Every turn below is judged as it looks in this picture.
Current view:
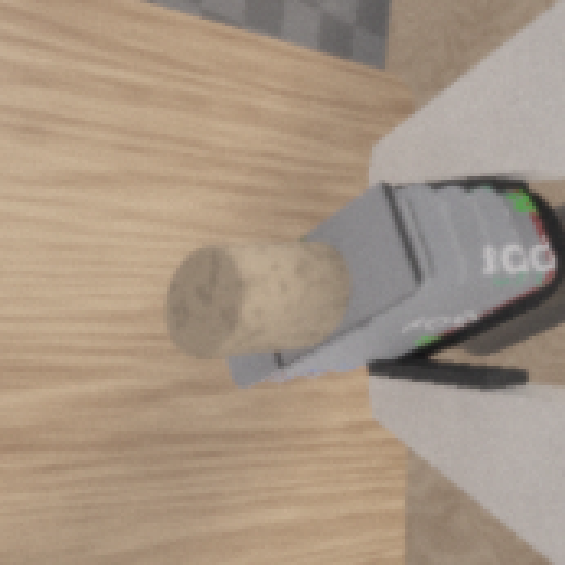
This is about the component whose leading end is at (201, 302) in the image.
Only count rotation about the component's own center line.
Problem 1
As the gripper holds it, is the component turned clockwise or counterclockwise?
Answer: counterclockwise
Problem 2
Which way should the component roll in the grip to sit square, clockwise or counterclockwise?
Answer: clockwise
